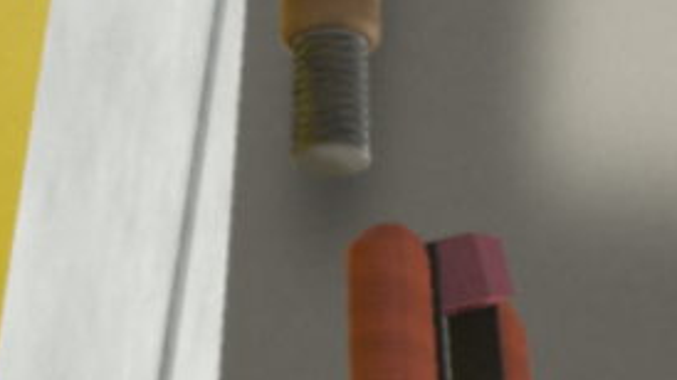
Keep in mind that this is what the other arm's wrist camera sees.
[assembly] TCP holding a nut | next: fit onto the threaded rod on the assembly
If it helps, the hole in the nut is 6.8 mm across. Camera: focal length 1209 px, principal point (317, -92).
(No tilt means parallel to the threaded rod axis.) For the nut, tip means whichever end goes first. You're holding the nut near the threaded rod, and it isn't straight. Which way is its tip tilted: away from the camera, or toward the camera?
toward
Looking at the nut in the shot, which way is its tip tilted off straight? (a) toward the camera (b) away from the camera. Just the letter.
a
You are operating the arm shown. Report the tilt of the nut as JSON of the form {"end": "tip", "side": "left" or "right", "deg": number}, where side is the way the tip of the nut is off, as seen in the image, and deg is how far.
{"end": "tip", "side": "left", "deg": 11.3}
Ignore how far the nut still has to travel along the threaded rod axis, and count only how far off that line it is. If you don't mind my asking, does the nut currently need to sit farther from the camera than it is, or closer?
closer
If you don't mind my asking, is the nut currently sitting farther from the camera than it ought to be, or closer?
farther
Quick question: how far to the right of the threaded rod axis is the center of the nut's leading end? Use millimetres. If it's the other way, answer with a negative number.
8
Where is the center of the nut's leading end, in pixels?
(433, 247)
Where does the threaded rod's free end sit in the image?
(331, 162)
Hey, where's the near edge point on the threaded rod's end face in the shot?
(329, 146)
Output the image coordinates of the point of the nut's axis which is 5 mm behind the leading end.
(449, 309)
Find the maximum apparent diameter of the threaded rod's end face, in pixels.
78 px
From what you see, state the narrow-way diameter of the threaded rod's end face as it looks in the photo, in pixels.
31 px
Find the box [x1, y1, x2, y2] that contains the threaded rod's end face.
[292, 146, 370, 178]
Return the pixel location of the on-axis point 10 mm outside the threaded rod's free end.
(332, 299)
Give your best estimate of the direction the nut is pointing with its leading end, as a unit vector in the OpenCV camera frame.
[-0.21, -0.90, 0.39]
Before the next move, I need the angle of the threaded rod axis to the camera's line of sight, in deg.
67.2°
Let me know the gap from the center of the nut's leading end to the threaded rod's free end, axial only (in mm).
2 mm
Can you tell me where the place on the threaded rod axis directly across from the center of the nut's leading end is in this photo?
(331, 183)
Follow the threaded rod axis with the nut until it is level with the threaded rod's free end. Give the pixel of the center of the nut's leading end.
(432, 229)
